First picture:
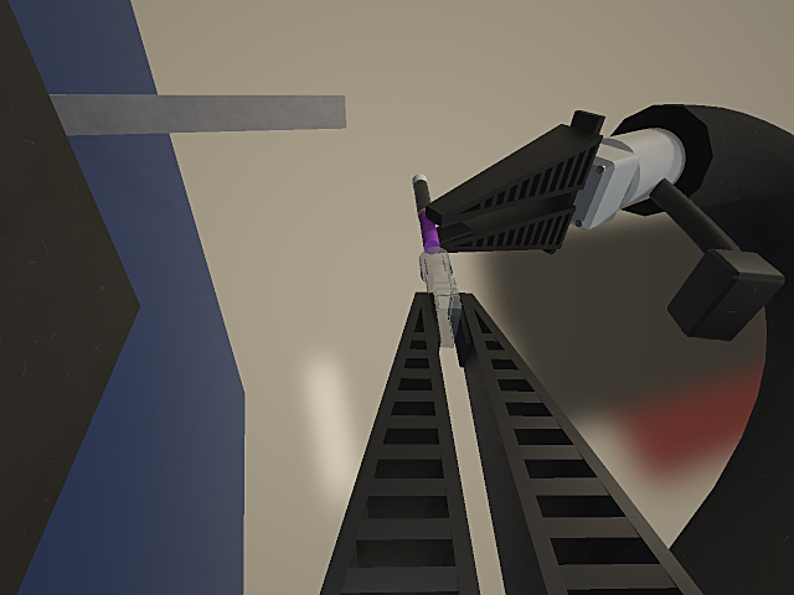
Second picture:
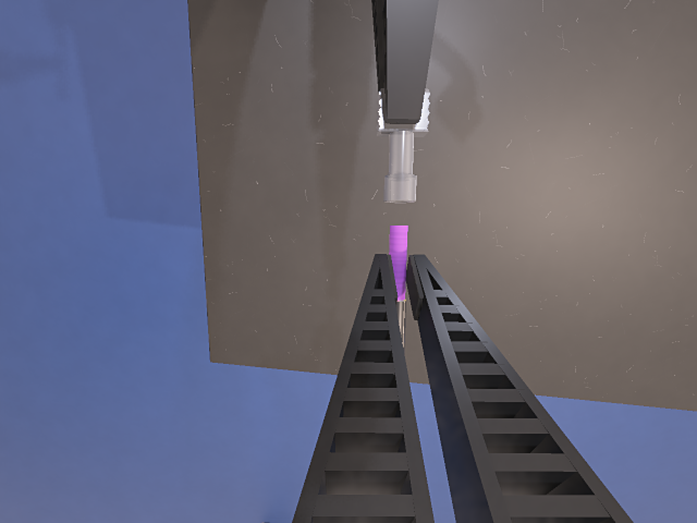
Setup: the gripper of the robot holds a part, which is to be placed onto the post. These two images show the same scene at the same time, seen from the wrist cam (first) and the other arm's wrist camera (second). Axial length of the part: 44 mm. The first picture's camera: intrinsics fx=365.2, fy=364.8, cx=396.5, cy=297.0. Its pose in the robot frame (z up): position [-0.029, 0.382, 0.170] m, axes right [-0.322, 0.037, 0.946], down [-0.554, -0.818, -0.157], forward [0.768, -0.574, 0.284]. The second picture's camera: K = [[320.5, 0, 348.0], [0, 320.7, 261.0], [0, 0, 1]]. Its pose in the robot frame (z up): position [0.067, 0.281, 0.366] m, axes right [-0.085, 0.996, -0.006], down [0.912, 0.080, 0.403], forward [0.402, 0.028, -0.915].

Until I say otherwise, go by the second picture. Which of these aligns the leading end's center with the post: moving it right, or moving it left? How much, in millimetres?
0 mm
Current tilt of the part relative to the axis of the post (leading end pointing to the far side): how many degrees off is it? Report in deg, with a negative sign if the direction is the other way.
0
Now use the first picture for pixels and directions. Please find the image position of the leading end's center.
(434, 259)
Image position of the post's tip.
(431, 247)
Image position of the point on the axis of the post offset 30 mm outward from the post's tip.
(439, 287)
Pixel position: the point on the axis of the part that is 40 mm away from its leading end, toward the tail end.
(445, 322)
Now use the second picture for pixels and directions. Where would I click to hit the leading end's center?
(399, 201)
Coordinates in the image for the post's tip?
(398, 225)
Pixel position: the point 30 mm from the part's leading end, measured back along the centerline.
(401, 127)
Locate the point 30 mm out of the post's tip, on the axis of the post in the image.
(401, 152)
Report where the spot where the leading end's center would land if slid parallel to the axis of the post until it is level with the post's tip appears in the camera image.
(398, 225)
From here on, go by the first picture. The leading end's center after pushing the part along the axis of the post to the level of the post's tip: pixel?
(431, 247)
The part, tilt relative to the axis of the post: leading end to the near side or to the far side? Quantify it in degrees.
0°
